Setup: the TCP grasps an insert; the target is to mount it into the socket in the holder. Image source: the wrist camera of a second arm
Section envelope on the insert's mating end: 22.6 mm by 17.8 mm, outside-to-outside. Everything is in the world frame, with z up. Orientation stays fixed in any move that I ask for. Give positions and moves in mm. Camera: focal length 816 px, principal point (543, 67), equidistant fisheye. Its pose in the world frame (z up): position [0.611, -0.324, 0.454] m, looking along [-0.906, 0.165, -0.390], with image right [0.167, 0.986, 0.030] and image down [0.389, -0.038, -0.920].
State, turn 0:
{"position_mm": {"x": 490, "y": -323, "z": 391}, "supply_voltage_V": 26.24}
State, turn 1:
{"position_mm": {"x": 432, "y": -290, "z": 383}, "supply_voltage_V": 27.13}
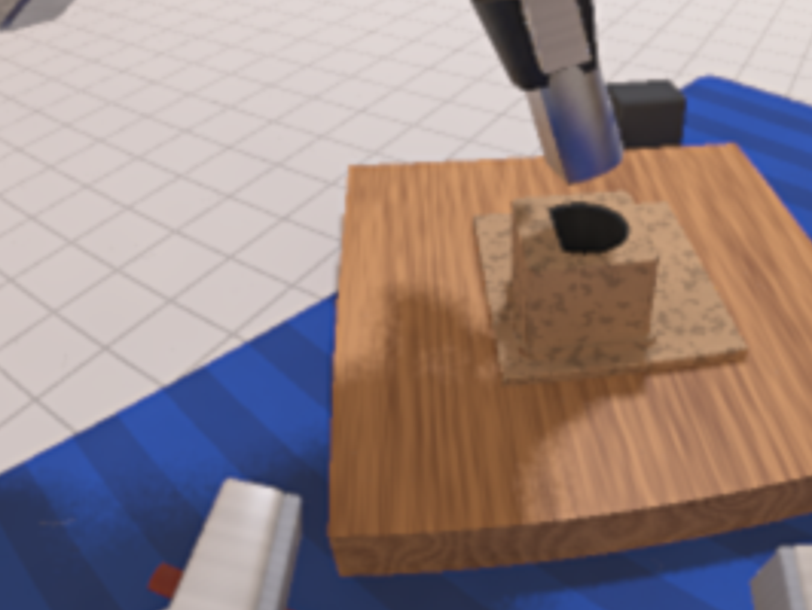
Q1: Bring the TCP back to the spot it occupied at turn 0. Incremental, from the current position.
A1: {"x": 58, "y": -33, "z": 8}
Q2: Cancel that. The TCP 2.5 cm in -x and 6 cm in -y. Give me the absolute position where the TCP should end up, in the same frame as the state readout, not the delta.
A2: {"x": 407, "y": -350, "z": 383}
